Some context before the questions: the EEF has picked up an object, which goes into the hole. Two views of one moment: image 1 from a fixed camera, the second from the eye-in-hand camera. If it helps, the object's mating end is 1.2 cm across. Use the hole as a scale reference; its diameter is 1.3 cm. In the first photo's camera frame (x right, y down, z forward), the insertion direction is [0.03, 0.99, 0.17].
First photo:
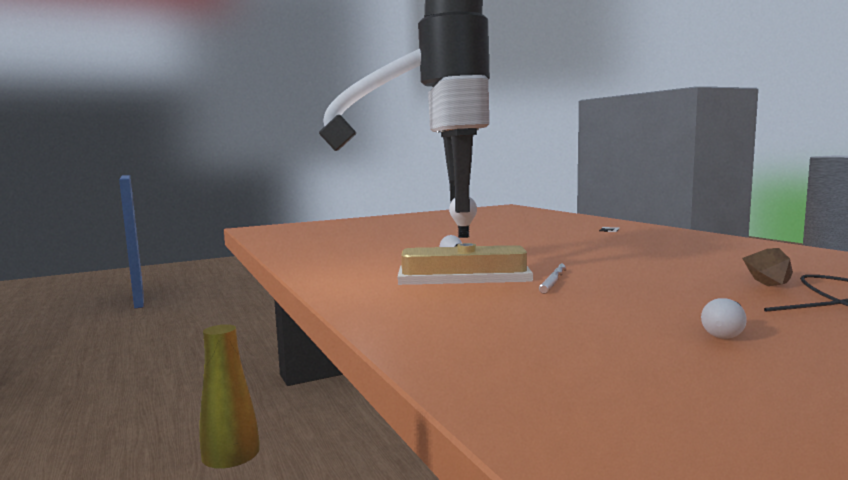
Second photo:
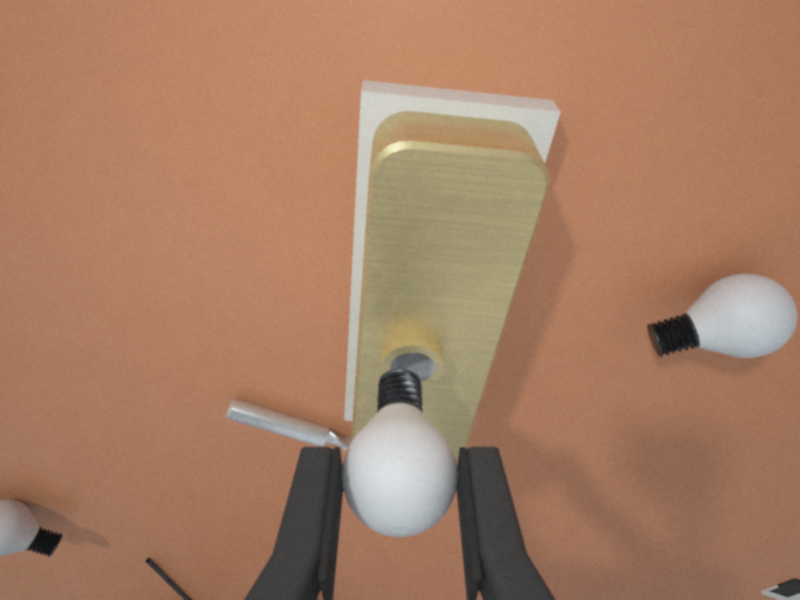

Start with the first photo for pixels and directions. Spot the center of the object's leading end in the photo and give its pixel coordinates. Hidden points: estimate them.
(463, 237)

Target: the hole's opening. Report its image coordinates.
(466, 244)

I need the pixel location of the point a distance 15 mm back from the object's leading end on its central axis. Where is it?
(463, 221)

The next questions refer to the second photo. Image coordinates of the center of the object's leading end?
(399, 382)

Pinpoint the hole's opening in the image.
(412, 368)

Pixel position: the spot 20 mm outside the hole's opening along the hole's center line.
(414, 425)

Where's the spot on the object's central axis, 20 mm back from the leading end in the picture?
(399, 445)

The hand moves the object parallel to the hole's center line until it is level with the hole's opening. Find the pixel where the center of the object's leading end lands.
(399, 360)

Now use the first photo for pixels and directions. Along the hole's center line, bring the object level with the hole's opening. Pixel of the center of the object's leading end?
(463, 245)

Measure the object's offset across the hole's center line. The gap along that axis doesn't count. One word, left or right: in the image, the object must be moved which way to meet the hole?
right

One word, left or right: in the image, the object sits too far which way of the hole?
left

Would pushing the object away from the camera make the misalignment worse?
No

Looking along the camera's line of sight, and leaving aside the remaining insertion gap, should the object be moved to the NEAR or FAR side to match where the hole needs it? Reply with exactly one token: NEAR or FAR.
FAR

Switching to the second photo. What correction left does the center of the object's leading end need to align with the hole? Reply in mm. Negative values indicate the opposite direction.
-4
